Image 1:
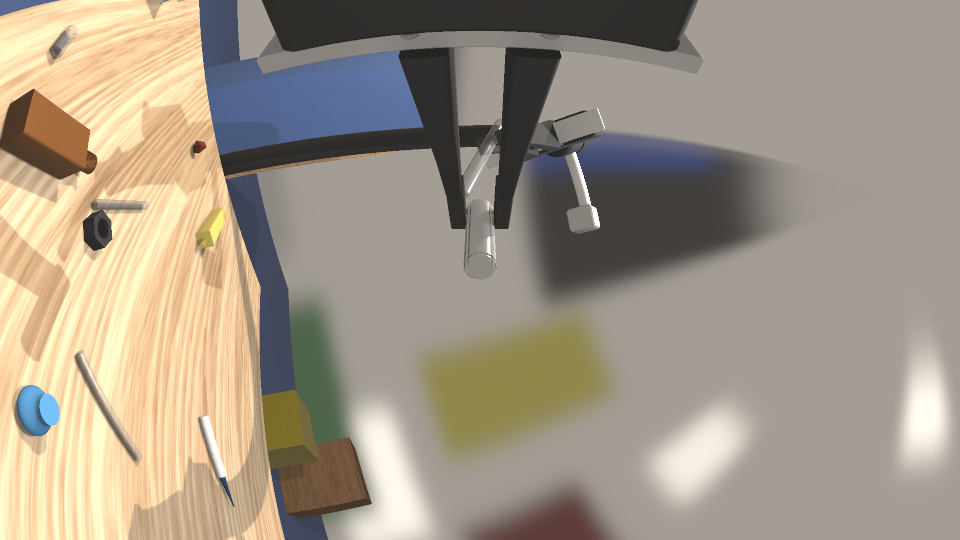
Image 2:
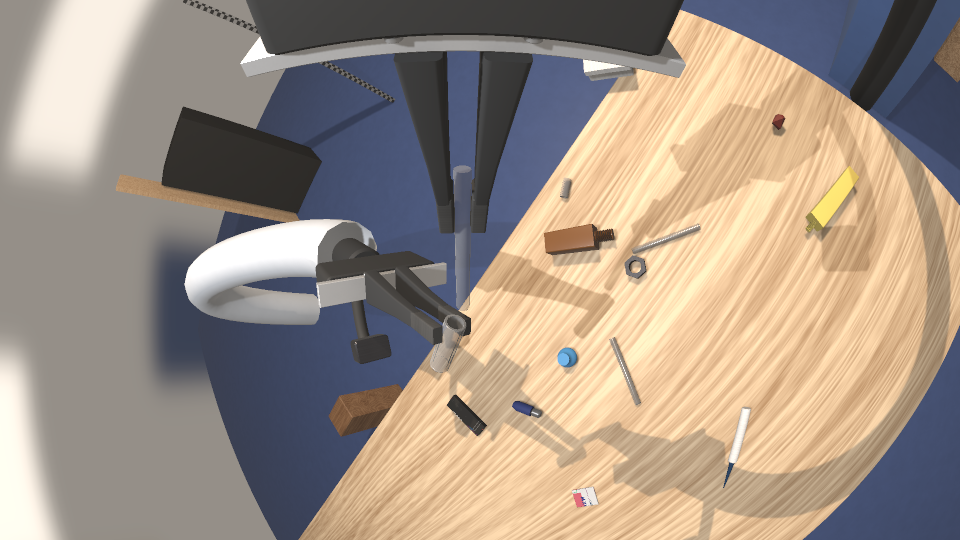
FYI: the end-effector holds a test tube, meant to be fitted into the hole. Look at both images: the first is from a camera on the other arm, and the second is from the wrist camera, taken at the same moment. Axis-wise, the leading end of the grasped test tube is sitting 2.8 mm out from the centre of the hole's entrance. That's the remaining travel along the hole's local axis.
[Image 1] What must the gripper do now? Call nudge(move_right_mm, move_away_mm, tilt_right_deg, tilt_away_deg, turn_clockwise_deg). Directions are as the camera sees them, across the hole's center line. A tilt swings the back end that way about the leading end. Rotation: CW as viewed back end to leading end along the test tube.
nudge(10.2, 7.8, -15, 6, 0)
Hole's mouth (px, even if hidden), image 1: (479, 209)
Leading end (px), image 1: (461, 193)
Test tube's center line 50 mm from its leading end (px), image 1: (485, 150)
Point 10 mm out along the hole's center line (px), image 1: (479, 200)
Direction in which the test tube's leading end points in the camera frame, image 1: [-0.26, 0.71, -0.65]
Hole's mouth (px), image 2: (455, 322)
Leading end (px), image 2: (463, 306)
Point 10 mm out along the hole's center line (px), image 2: (459, 311)
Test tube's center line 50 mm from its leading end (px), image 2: (462, 244)
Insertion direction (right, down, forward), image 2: [-0.30, 0.76, 0.58]
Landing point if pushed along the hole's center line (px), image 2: (462, 309)
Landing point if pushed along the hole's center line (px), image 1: (461, 196)
